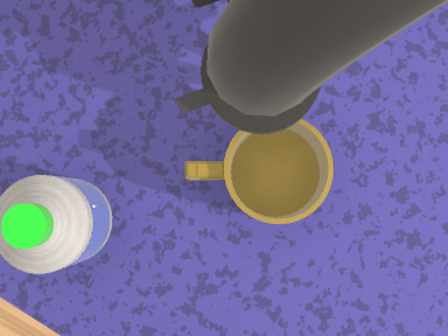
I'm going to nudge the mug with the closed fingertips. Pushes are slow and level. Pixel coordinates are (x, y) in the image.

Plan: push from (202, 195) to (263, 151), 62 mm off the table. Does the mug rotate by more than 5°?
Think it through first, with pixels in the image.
In the image, it goes mostly right.
The center of mass is at (268, 170).
The push's line passes above the center of mass.
Pushing right, above the center of mass, turns it clockwise.
Answer: Yes
